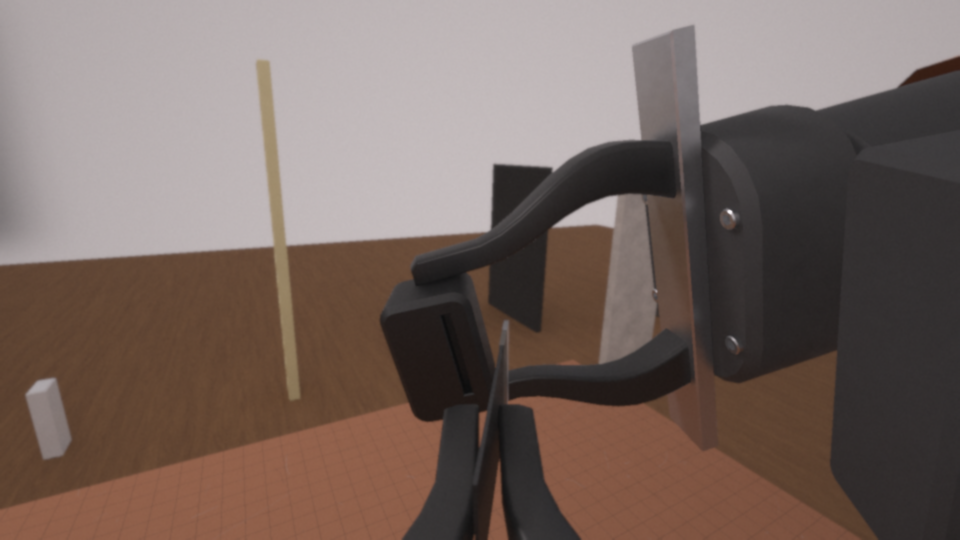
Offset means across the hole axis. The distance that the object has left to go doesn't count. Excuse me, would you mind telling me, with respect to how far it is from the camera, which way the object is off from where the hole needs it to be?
Too near the camera
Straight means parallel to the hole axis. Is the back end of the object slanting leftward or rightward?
It slants leftward.
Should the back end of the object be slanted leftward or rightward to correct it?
It should be slanted rightward.
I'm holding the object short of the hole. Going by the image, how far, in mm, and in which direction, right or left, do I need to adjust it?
11.5 mm, left
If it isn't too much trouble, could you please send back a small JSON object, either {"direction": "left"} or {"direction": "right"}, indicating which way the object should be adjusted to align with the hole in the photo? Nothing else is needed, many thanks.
{"direction": "left"}
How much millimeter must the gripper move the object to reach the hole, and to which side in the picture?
11.5 mm to the left
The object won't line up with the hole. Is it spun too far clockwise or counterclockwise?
It's spun 12° too far clockwise.
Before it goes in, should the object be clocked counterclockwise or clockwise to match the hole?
counterclockwise
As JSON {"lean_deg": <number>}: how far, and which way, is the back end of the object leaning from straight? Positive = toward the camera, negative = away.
{"lean_deg": -2}
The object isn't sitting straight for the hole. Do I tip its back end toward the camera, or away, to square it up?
Toward
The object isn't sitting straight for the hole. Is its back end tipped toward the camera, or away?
Away
